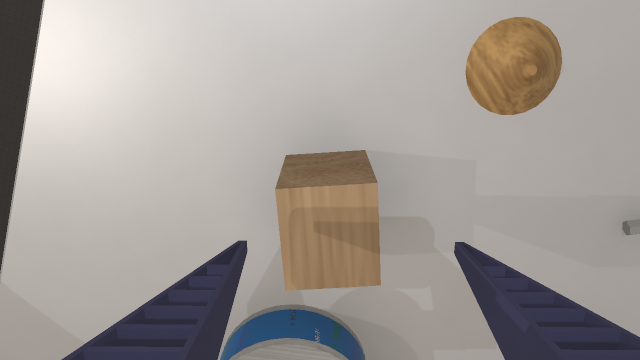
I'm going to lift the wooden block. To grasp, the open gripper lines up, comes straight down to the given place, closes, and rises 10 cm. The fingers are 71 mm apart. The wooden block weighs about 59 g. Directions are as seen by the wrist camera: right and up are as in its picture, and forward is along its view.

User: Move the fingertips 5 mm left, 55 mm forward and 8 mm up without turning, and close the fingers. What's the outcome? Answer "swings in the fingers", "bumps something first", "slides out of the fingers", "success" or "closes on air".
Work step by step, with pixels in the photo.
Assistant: Open fingertips: (256, 210) and (408, 211)
Their height above the table: 25 mm
Way in: clear.
The fingers overlap it by 30 mm from their tips.
Width at the pads: 40 mm
Once gripped, the pads press on it head-on.
Weight: about 59 g
Center of mass: (328, 213), 2 mm horizontally from the middle of where it's gripped
The pads can hold that.
Answer: success

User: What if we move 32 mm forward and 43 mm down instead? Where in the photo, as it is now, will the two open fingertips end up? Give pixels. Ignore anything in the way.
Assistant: (259, 339) and (431, 341)

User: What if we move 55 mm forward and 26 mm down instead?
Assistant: (266, 283) and (419, 284)
